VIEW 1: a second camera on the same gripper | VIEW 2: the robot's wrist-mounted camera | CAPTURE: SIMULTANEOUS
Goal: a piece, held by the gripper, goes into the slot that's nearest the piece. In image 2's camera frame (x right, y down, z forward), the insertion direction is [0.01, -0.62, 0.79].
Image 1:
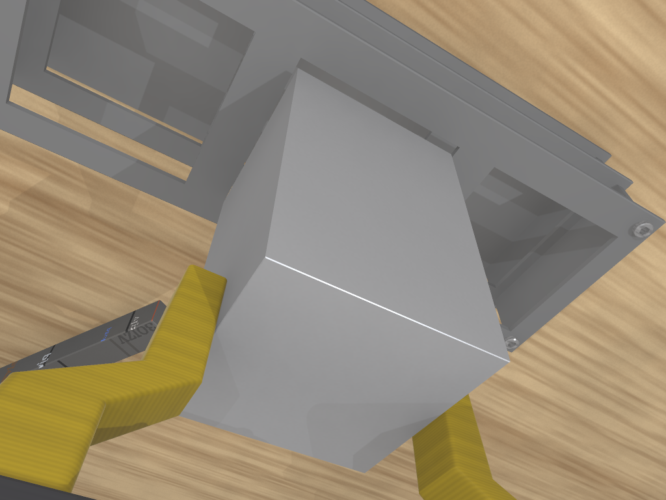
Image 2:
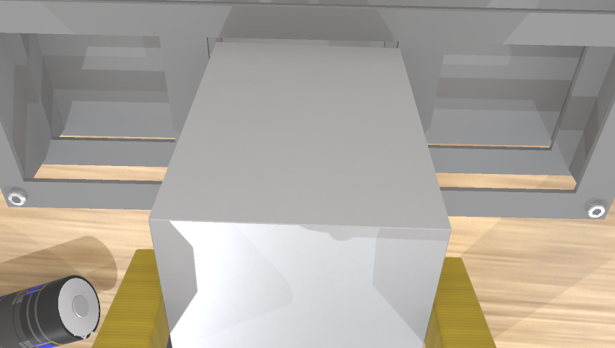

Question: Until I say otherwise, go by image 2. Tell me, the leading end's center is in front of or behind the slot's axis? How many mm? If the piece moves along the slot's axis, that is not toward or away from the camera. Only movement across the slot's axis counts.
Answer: 0 mm

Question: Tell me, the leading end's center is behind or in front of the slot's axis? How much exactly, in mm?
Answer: 0 mm

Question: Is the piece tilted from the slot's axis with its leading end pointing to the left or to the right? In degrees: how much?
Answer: 0.6 degrees right

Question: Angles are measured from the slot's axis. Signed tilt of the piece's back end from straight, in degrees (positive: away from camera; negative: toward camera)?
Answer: -2.1°

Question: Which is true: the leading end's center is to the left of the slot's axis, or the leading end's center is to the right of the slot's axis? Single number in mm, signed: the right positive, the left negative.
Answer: 1

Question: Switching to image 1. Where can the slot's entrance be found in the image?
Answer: (337, 175)

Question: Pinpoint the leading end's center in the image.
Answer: (332, 178)

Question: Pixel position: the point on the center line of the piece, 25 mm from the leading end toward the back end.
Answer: (331, 228)

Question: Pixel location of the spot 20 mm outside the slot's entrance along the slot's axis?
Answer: (337, 211)

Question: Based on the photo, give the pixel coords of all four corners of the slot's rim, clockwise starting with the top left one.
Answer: (300, 57), (459, 147), (365, 265), (223, 201)

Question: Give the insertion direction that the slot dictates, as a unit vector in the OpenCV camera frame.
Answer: [0.01, -0.62, 0.79]

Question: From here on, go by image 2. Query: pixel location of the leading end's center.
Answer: (305, 123)

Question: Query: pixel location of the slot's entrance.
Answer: (301, 120)

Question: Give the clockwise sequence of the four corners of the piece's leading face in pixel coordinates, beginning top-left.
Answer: (216, 41), (399, 48), (380, 192), (226, 187)

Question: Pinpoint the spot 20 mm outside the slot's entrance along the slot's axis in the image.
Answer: (300, 158)

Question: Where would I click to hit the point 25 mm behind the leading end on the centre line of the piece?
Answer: (303, 170)

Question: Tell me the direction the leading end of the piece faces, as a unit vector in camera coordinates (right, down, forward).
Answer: [0.02, -0.59, 0.81]

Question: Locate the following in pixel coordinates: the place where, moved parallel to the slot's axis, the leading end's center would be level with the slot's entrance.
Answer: (305, 119)

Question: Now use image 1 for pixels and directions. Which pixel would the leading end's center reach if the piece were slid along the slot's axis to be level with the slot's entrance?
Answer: (333, 174)
